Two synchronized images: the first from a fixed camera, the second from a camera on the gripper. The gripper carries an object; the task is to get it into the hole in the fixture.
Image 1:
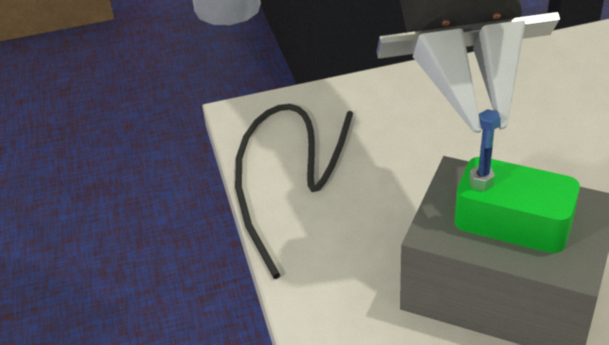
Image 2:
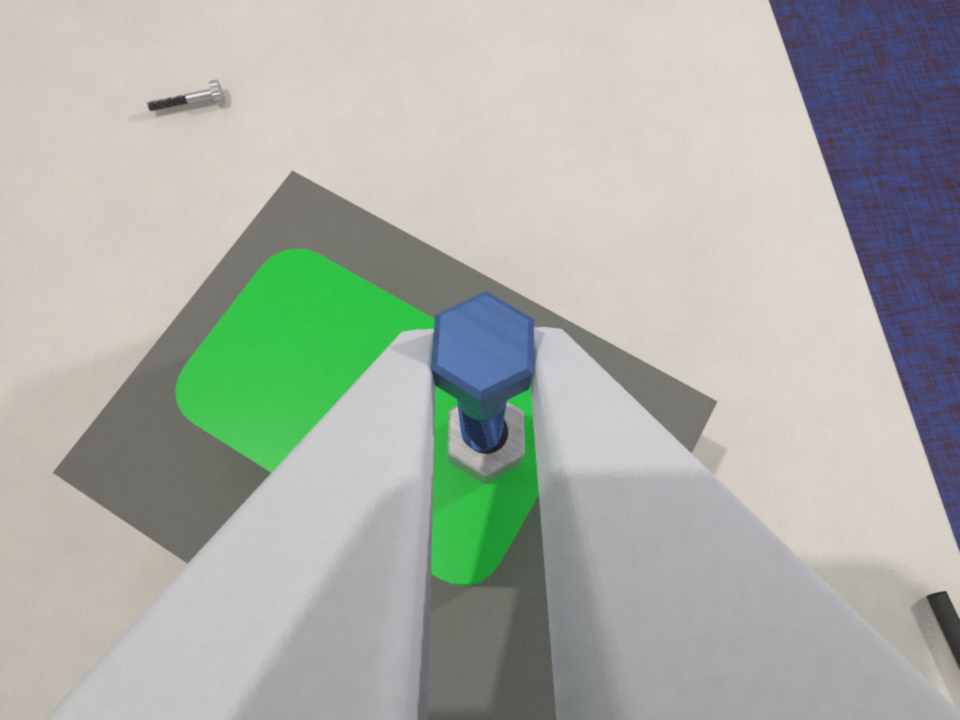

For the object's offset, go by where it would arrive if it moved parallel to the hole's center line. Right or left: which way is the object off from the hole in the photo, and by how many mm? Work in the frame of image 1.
Right, 1 mm
